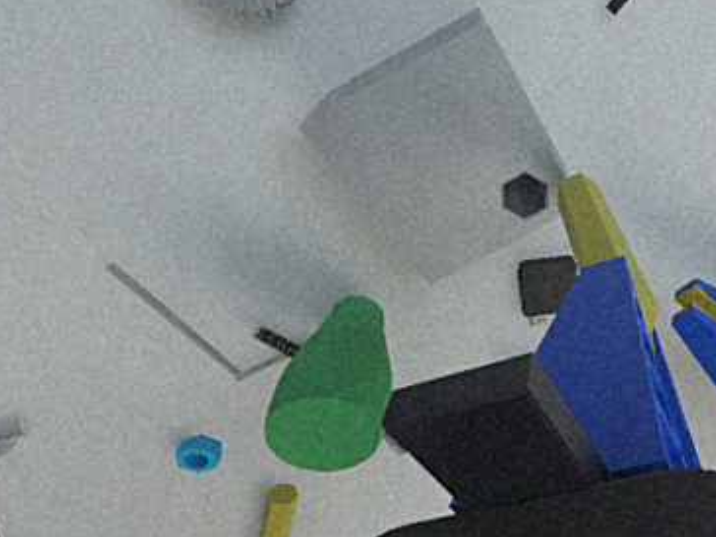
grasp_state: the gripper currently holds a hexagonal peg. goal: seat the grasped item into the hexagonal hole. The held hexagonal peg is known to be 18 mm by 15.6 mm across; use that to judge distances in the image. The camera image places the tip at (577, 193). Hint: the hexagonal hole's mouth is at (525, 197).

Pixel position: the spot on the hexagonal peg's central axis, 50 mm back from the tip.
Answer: (600, 251)
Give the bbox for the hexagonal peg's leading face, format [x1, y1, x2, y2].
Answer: [558, 174, 596, 211]
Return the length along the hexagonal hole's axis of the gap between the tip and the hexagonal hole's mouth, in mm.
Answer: 8.8 mm
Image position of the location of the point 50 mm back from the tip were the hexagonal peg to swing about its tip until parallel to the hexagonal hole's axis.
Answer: (600, 253)
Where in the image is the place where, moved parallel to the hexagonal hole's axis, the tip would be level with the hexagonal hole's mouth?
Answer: (573, 184)
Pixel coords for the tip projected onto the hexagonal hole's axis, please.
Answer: (526, 206)
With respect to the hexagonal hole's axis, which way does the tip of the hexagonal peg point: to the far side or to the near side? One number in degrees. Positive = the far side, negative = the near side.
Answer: 1
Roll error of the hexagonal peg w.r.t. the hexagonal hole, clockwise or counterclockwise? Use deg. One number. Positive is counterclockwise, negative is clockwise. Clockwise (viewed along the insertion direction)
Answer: -4
